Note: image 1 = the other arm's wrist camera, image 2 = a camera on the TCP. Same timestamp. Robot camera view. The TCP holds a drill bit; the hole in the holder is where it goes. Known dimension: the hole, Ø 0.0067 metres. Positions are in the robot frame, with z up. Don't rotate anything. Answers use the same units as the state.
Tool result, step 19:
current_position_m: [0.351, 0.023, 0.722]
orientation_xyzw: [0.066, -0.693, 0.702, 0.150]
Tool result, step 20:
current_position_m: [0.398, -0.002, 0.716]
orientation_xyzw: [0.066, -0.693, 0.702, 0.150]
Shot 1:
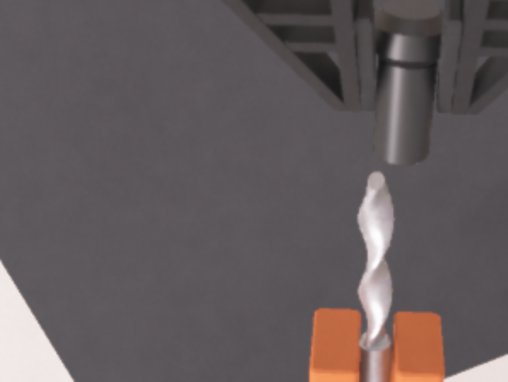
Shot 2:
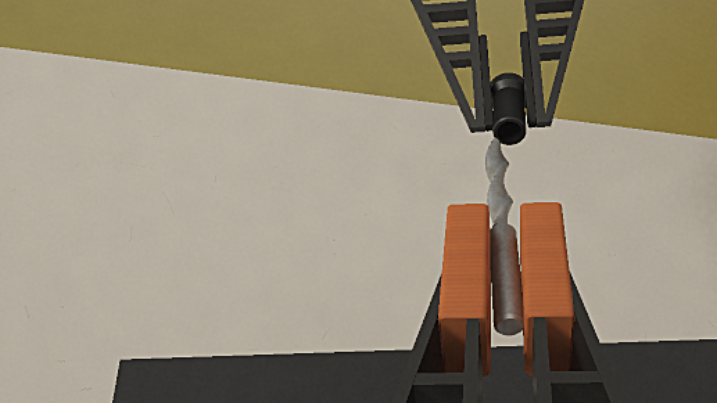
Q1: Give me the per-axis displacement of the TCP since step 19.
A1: [0.047, -0.025, -0.006]

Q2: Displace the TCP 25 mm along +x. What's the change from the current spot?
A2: [0.025, 0.000, 0.000]

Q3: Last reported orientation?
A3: [0.066, -0.693, 0.702, 0.150]
